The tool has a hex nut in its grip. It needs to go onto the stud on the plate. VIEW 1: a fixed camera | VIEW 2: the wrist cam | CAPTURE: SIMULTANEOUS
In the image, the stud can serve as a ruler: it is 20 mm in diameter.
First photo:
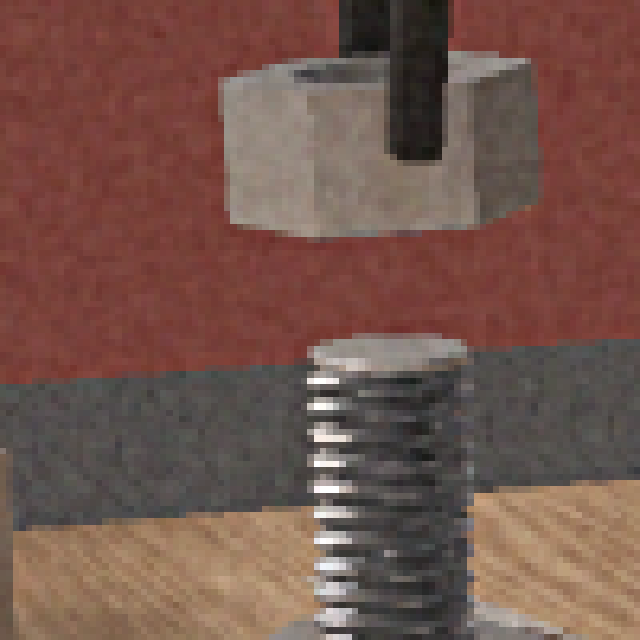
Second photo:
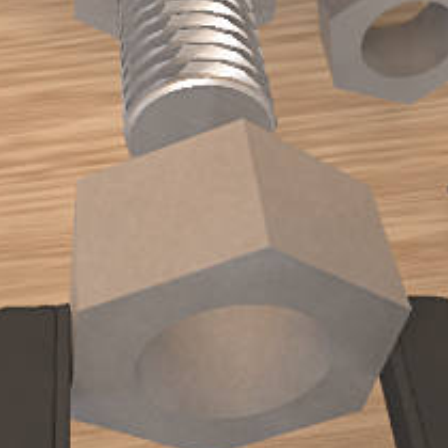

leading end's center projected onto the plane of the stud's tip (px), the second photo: [201, 137]
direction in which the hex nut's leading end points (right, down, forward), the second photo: [-0.12, -0.69, 0.72]
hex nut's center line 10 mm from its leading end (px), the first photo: [381, 129]
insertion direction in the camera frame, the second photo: [-0.10, -0.72, 0.69]
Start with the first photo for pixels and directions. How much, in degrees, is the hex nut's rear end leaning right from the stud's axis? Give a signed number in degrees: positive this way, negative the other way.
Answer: -3
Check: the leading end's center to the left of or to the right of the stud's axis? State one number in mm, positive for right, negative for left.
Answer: 0
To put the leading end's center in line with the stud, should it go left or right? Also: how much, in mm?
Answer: 0 mm
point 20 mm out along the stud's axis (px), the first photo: [386, 181]
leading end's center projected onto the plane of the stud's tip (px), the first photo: [388, 348]
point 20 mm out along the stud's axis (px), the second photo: [218, 265]
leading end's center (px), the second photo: [214, 237]
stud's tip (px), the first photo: [389, 348]
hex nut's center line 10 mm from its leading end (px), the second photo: [225, 309]
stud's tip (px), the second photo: [201, 138]
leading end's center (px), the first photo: [386, 213]
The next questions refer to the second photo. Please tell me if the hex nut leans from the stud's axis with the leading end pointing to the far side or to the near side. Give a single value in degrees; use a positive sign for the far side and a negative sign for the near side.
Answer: +2
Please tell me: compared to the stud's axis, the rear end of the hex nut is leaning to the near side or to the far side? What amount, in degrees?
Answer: near side, 2 degrees
